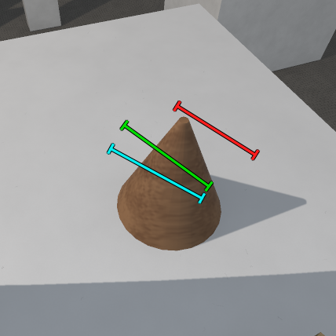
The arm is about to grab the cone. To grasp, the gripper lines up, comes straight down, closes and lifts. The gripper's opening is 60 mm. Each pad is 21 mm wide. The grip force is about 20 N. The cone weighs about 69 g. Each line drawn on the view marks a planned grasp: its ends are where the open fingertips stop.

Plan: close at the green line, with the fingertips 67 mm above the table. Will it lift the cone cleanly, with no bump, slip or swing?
No
